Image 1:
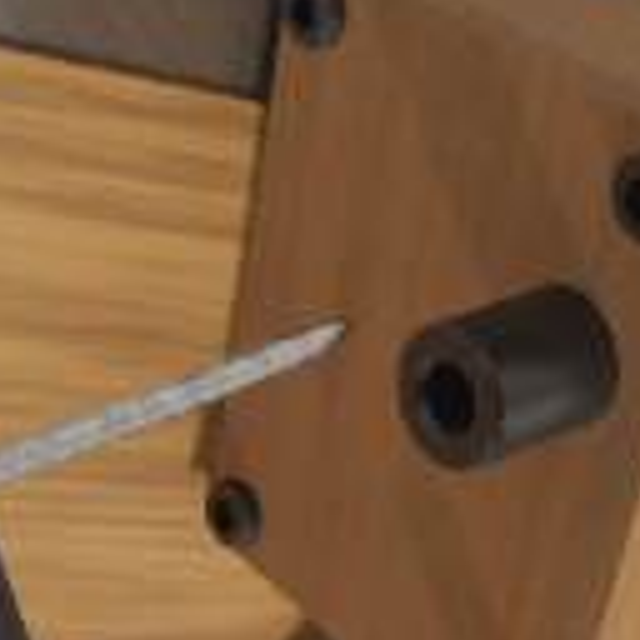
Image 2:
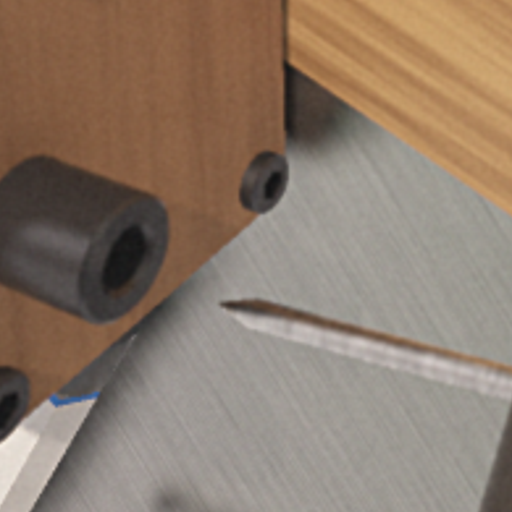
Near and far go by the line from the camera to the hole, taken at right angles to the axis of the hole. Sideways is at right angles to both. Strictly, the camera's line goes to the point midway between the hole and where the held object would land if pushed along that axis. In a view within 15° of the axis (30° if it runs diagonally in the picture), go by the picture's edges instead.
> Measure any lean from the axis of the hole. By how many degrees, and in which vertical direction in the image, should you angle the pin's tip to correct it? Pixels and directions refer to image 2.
5° up

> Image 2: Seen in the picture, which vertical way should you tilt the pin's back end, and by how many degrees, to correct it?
Down, 5°

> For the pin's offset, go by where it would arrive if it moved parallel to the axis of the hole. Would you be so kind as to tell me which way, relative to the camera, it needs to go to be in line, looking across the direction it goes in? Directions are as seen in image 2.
Toward the camera

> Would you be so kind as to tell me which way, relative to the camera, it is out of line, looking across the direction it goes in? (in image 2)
Away from the camera

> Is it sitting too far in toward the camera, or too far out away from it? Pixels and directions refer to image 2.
Too far out away from it

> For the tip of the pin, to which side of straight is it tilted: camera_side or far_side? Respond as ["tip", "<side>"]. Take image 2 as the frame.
["tip", "far_side"]

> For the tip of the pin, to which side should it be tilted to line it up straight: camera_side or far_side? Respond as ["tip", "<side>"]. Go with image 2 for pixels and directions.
["tip", "camera_side"]
